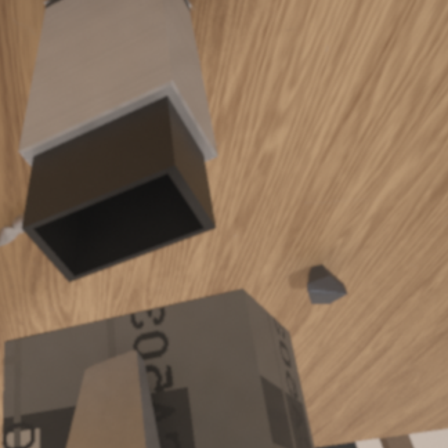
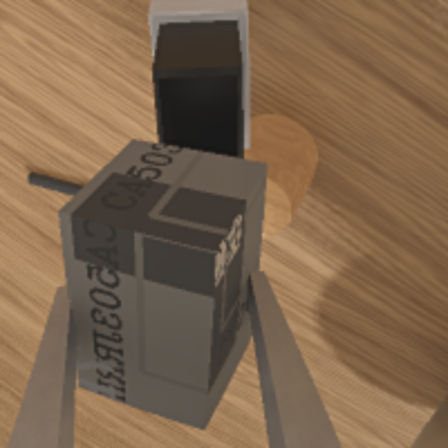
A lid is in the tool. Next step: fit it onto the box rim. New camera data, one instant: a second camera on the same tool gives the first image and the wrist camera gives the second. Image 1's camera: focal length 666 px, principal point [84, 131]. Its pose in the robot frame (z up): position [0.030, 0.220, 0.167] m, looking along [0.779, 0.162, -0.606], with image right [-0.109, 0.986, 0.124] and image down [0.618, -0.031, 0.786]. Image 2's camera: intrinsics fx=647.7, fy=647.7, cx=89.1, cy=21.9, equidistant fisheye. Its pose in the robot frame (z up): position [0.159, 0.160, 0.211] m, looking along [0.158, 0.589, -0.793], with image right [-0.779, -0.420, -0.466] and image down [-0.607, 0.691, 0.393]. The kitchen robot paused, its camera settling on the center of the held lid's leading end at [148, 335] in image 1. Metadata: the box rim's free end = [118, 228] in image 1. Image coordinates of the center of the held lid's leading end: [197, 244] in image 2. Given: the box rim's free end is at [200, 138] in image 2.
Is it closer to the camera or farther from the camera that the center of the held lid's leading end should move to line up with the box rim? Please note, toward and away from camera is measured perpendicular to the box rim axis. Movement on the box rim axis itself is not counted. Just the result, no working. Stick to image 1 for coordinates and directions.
farther
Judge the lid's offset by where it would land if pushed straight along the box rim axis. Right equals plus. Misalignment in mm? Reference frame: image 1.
5.1 mm
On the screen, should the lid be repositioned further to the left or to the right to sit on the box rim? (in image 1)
It should be repositioned further to the left.
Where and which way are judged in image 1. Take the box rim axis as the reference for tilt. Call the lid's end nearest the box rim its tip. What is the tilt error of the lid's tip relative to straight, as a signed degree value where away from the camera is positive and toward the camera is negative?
-20.1°
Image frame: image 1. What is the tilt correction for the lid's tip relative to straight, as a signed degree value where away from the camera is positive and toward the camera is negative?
+20.1°
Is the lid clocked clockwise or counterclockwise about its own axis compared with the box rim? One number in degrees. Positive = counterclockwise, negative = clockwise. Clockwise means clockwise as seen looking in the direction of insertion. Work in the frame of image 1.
-1.4
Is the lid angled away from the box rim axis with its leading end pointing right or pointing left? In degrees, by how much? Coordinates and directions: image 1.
left, 3.6°
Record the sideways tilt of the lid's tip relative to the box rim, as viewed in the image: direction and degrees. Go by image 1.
Left, 3.6°
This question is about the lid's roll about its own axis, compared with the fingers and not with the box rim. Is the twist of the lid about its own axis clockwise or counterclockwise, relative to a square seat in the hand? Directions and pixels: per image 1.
clockwise
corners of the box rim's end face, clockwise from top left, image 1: [21, 228], [175, 164], [216, 228], [69, 282]
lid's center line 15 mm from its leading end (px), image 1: [158, 432]
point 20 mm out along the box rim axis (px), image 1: [118, 308]
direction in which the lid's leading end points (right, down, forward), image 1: [-0.05, -0.83, 0.55]
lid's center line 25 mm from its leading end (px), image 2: [137, 331]
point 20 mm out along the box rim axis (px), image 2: [198, 196]
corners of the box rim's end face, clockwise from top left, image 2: [151, 69], [242, 65], [243, 199], [162, 201]
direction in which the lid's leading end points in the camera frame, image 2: [0.49, -0.30, 0.82]
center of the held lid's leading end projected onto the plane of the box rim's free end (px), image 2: [200, 159]
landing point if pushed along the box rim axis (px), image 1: [143, 219]
